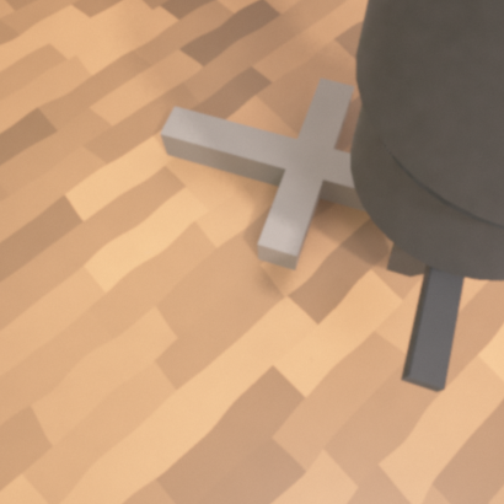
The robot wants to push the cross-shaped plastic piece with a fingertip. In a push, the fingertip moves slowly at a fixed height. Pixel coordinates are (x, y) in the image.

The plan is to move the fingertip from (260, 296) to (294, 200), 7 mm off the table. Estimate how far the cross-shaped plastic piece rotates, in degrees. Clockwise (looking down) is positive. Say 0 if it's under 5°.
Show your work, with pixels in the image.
In the image, it goes mostly up.
The center of mass is at (308, 169).
The push's line passes through the center of mass.
Pushing up, through the center of mass, slides it with almost no turn.
Answer: 0
